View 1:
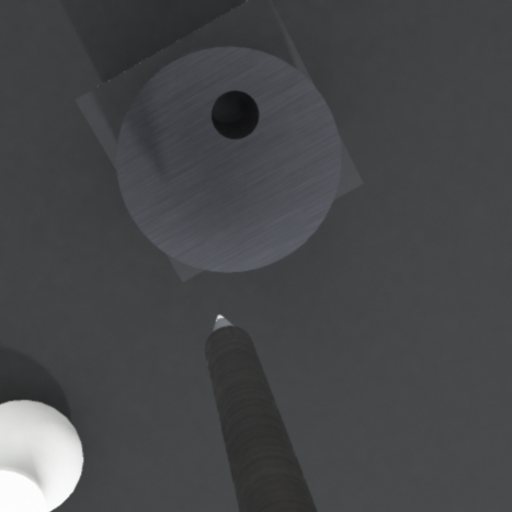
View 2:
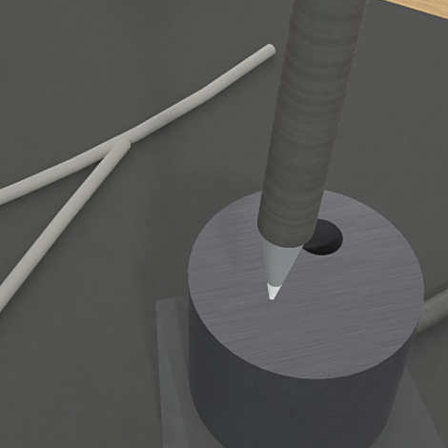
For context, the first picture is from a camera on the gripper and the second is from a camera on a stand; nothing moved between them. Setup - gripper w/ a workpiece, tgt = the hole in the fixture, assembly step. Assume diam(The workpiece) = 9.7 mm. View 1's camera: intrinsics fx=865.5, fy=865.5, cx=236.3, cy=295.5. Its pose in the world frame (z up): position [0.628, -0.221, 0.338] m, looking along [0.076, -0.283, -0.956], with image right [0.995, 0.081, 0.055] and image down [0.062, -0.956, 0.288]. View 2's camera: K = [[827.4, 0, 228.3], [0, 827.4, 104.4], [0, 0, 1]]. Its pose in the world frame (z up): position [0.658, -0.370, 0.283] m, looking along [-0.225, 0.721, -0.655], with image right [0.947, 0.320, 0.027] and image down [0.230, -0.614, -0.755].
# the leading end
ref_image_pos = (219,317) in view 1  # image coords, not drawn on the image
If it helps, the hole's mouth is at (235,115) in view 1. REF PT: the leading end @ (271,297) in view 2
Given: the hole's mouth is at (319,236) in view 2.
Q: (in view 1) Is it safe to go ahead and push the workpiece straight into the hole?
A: Not yet. Swing the workpiece's rear end 3° left, pivoting on its leading end. Shift the workpiece 5 mm right and 41 mm up in the image. Then slide it straight in.
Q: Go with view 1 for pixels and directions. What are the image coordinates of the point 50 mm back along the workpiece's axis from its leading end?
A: (247,410)
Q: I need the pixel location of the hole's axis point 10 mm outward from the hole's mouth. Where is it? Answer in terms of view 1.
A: (237,119)
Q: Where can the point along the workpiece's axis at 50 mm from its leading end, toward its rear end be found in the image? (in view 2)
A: (312,91)
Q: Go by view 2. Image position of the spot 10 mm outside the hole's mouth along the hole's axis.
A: (323,208)
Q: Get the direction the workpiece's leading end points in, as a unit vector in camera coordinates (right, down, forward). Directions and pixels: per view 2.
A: [-0.08, 0.74, 0.66]
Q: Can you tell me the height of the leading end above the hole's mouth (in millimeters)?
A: 29 mm
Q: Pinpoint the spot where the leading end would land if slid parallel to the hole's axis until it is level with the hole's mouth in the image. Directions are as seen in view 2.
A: (263,380)
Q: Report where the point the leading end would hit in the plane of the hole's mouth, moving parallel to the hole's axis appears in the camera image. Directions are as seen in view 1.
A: (215,281)
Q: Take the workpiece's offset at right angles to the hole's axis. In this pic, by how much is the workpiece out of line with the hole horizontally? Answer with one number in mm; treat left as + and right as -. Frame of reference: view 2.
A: +8 mm
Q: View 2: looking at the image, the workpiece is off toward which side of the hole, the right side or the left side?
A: the left side
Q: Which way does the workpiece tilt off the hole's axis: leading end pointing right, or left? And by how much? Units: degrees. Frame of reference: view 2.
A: Left, 3°
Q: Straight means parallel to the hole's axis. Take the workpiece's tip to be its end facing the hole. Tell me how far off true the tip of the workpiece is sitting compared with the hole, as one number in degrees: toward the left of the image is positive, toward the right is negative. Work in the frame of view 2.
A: 3°
